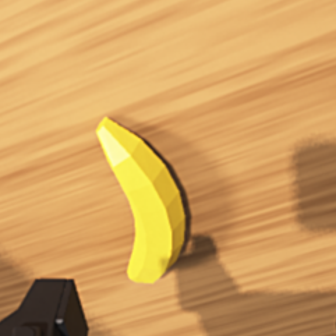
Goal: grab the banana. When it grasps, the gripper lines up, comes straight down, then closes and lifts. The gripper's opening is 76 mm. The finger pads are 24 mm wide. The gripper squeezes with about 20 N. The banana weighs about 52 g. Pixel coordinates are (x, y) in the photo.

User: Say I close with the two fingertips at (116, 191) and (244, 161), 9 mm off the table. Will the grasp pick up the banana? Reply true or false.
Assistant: true
